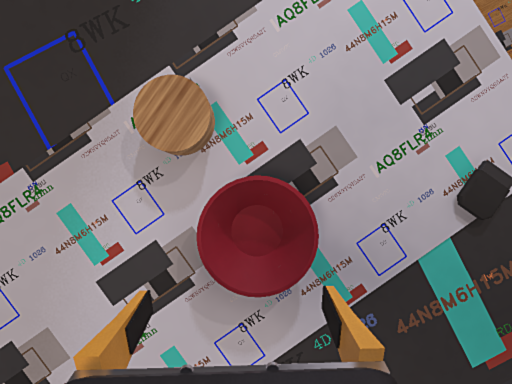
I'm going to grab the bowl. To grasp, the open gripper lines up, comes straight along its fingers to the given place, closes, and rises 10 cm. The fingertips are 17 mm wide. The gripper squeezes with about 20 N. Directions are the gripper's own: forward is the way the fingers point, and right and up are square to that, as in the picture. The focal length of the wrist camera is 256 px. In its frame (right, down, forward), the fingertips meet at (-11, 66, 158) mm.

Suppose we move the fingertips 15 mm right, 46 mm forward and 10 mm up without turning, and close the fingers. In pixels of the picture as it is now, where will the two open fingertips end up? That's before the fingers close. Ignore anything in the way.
(191, 249) and (325, 246)

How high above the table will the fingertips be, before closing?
37 mm

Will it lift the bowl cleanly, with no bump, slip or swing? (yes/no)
no
